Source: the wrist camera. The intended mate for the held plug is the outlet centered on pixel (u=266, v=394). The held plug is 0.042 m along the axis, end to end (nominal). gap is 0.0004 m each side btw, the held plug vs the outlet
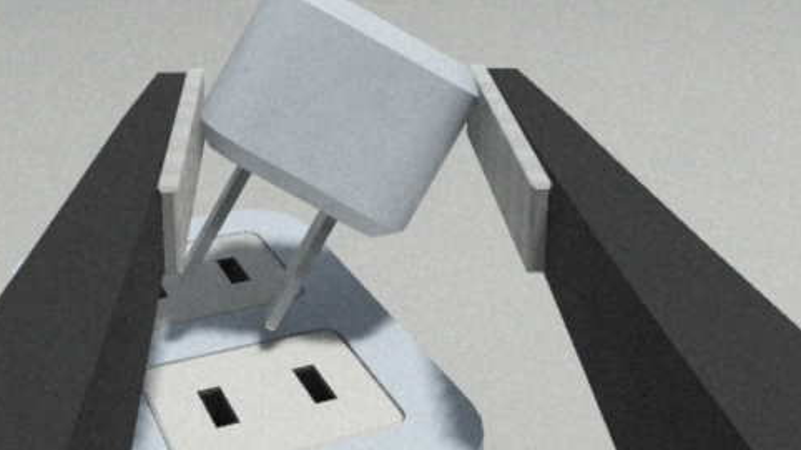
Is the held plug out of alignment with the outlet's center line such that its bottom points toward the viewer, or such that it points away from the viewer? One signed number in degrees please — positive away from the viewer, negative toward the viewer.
-13
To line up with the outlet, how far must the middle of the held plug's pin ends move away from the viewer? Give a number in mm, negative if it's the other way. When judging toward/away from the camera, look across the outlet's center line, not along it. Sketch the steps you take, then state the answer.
Bottom at (225, 298), outlet at (266, 394)
Gap along the axis ≈ 6.3 mm
Pushed straight in, it lands at (227, 340)
Its miss has a component of 55.3 px away from the viewer
Scale that way ≈ 4.51 px/mm
Offset = 55.3 / 4.51 = 12.3 mm
Final answer: -12.3
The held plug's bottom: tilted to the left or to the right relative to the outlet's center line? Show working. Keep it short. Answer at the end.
Bottom at (225, 298)
30 mm back along its center line: (337, 102)
If it were straight, that would be at (219, 85)
The difference has a component of 119.5 px to the right
At about 7.79 px/mm, that's 119.5 / 7.79 = 15.3 mm
Its rear end leans asin(15.3 / 30) = 31° that way, so its bottom points to the left
Final answer: left
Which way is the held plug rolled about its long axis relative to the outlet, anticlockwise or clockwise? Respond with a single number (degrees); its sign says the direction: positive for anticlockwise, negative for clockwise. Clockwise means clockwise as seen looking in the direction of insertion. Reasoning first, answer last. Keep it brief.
Across its bottom, its midline runs from (179, 273) to (272, 324)
Matched to the outlet, that would run from (181, 281) to (268, 315)
So it's rolled about 22° clockwise
Final answer: -22
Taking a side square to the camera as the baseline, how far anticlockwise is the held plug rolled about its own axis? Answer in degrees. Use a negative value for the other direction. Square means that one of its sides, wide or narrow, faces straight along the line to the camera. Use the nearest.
+9
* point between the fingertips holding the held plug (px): (335, 100)
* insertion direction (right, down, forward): [0.02, 0.96, 0.27]
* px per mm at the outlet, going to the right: 8.1
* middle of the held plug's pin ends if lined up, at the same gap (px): (265, 350)
